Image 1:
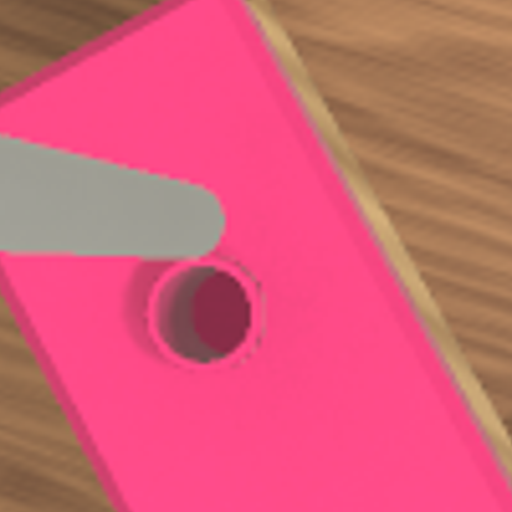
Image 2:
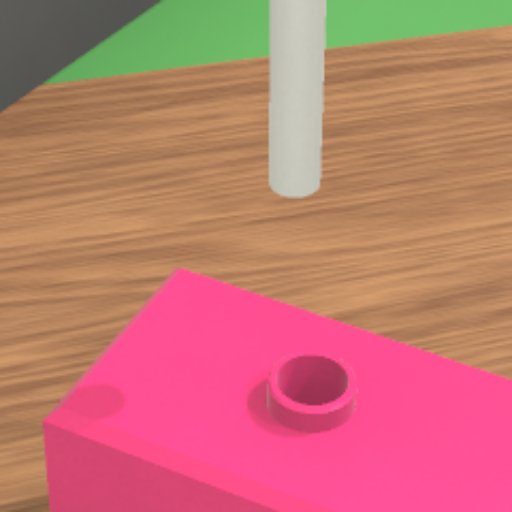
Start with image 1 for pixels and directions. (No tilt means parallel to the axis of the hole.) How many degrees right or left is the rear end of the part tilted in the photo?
2° left.

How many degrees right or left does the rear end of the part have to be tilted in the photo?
2° right.

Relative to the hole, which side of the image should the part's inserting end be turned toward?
Left

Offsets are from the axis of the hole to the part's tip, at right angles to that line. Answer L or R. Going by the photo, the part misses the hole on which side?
R

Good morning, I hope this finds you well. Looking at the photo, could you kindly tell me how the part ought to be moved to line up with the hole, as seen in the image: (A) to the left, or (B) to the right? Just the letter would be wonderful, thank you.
A

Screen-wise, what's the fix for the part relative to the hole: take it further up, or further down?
Take it further down on the screen.
